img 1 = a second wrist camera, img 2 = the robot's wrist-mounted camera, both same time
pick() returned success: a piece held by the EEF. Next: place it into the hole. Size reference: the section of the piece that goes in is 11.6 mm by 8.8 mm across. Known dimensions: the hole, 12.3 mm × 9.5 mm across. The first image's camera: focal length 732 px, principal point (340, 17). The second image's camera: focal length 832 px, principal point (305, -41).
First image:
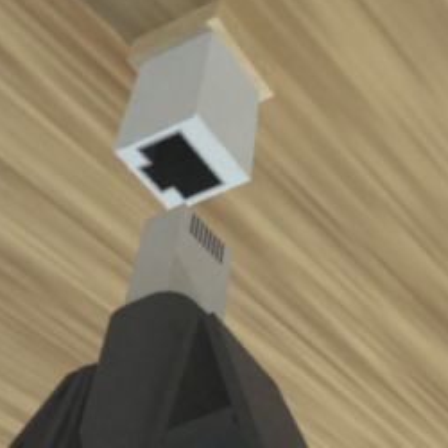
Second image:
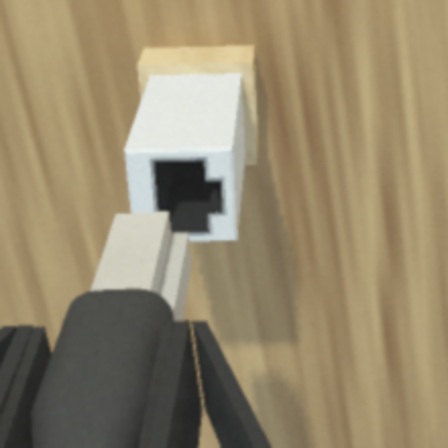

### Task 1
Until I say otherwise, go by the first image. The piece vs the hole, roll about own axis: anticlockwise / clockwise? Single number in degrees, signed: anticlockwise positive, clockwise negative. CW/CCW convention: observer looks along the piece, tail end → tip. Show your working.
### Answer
Across its tip, its midline runs from (164, 245) to (215, 223)
Matched to the hole, that would run from (164, 245) to (216, 223)
So it's rolled about 2° anticlockwise
Answer: 2

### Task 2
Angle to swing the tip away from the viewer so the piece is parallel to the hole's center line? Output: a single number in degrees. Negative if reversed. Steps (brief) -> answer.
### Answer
Tip at (189, 234)
20 mm back along its center line: (165, 366)
If it were straight, that would be at (165, 366)
The difference has a component of 0.2 px toward the viewer
At about 5.06 px/mm, that's 0.2 / 5.06 = 0.0 mm
Its tail end leans asin(0.0 / 20) = 0° that way
Answer: 0

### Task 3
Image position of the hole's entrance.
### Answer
(182, 166)

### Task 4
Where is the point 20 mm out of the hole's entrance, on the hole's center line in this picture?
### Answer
(159, 272)

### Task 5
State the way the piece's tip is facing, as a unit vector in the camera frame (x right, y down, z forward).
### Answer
[-0.03, -0.53, 0.85]

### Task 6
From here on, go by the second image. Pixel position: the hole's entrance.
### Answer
(181, 197)

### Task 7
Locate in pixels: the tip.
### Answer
(147, 249)

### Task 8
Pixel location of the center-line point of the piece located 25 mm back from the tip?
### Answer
(105, 414)

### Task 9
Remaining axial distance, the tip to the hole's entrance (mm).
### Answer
13.5 mm

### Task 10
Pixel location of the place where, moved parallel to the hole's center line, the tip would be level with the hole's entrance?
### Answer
(162, 188)

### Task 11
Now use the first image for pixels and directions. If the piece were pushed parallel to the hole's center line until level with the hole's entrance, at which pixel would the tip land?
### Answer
(202, 167)
